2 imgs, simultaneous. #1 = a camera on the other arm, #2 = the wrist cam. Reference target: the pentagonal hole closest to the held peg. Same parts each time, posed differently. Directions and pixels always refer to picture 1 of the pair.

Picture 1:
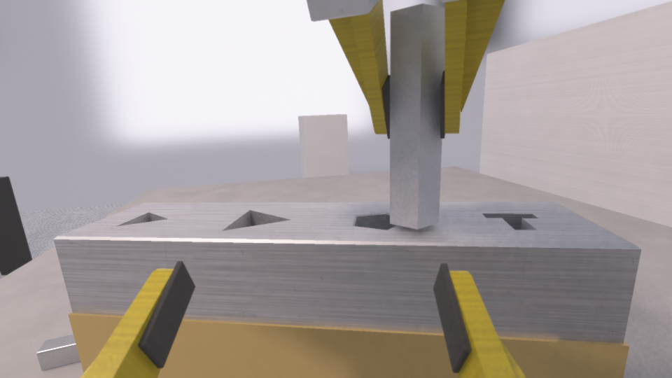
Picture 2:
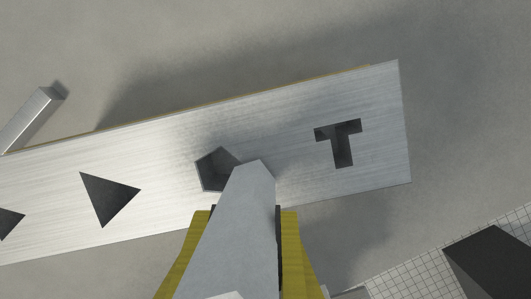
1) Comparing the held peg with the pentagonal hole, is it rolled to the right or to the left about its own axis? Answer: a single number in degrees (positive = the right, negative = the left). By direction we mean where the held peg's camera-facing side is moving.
-13
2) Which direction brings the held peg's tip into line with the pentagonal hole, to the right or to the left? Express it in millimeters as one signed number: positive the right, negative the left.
-13.7
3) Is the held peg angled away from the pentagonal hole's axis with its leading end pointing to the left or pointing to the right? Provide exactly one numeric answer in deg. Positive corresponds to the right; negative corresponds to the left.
0
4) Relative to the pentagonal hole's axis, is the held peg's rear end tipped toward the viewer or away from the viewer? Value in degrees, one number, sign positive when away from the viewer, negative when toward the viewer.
0
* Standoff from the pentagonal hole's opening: 1.9 mm

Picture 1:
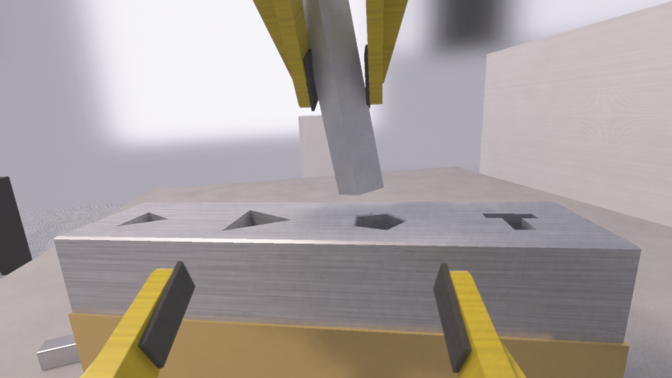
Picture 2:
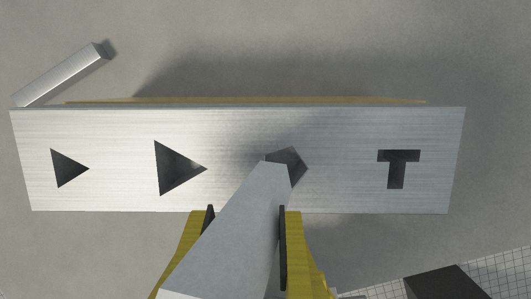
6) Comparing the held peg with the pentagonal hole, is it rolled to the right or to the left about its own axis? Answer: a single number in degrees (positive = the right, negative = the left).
-23
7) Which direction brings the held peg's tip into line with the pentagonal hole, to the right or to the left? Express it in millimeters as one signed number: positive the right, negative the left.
6.0
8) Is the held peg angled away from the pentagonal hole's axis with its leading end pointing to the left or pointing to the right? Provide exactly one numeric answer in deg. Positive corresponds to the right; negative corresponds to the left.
10
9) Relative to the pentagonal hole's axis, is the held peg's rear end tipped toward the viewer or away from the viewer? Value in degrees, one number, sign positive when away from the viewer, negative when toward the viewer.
0
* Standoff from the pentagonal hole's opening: 13.2 mm

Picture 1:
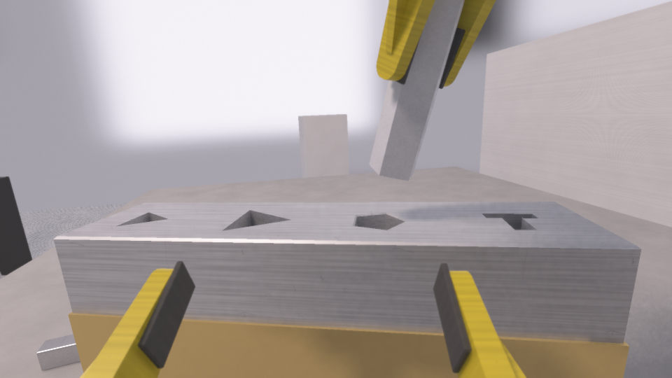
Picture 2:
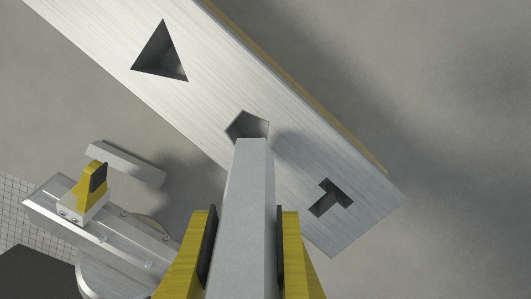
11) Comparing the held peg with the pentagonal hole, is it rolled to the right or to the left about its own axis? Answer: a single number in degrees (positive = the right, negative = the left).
23
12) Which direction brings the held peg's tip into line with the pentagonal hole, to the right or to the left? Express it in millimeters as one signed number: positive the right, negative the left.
-5.7
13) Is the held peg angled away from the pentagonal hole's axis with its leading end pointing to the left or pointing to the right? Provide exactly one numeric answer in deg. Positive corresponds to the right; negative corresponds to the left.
-14
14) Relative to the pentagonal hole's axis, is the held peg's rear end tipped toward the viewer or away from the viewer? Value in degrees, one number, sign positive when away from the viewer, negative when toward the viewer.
-9
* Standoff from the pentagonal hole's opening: 20.1 mm

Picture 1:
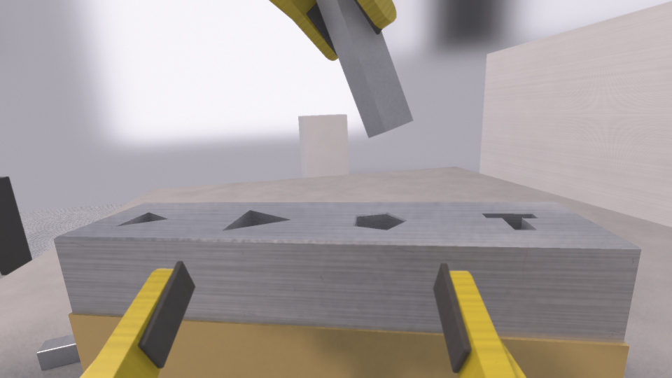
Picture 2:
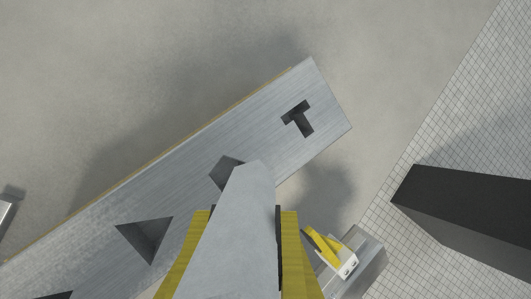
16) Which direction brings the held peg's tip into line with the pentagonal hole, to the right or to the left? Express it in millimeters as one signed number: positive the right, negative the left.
-5.8
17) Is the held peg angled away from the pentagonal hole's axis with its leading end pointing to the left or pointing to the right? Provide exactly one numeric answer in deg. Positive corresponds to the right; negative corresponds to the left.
20
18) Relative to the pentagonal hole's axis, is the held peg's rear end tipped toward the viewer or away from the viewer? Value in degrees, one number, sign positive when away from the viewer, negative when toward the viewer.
2
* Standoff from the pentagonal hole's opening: 36.5 mm
